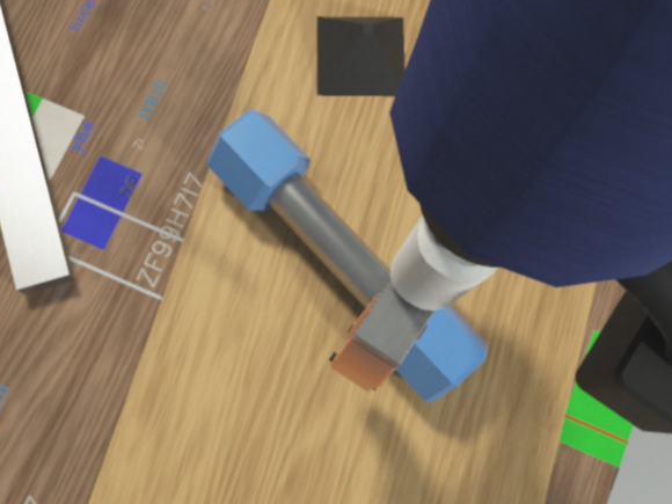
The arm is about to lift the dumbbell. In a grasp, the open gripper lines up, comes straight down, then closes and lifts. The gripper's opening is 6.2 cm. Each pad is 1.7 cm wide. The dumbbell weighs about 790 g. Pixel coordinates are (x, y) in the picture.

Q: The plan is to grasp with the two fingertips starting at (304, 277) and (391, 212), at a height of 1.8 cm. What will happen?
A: It's held firmly, and lifts cleanly.
